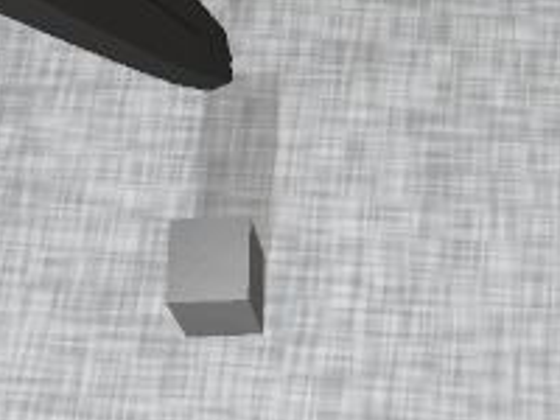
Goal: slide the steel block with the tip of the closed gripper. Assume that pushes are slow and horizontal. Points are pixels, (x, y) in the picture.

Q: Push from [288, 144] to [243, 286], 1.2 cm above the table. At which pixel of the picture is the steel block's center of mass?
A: [217, 278]

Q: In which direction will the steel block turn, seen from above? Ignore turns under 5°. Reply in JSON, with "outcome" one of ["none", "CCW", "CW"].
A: {"outcome": "CW"}
